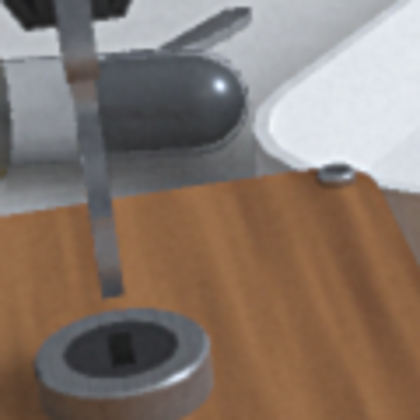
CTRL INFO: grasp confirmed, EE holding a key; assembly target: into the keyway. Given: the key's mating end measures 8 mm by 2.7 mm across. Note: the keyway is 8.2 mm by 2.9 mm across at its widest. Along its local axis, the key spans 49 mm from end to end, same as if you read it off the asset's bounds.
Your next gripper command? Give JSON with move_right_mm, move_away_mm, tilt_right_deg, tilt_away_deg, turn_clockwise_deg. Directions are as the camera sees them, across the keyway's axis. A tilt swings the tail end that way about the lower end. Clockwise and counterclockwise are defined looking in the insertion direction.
{"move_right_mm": 0.0, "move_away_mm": -0.1, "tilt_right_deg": 0, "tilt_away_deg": -1, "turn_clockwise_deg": 0}
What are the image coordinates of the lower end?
(112, 292)
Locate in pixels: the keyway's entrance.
(121, 349)
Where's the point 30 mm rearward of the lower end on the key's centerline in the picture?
(78, 59)
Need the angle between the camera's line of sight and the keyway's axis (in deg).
61°
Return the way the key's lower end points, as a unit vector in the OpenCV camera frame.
[0.08, 0.89, 0.45]
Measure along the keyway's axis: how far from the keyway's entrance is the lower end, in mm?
7.8 mm
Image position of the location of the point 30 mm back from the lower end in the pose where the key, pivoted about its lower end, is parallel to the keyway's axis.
(78, 60)
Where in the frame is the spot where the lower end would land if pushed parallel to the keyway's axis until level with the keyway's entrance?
(121, 349)
